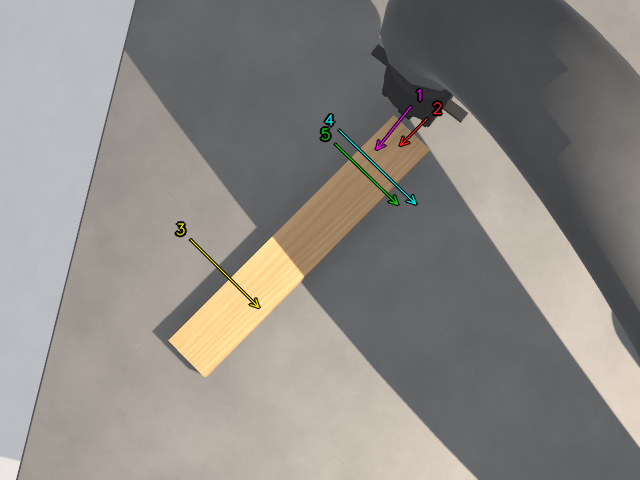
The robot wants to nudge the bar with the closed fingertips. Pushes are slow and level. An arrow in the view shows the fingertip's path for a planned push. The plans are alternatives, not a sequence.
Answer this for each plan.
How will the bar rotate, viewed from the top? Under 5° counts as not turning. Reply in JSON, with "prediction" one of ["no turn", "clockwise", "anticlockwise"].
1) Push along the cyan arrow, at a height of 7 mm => {"prediction": "clockwise"}
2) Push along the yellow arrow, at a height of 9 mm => {"prediction": "anticlockwise"}
